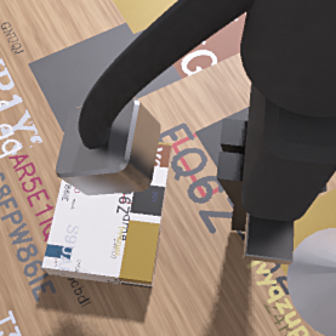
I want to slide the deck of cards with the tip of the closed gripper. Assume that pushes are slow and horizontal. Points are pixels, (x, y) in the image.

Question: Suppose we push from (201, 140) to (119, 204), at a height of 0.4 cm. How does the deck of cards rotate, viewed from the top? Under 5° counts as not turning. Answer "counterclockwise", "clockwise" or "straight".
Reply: counterclockwise
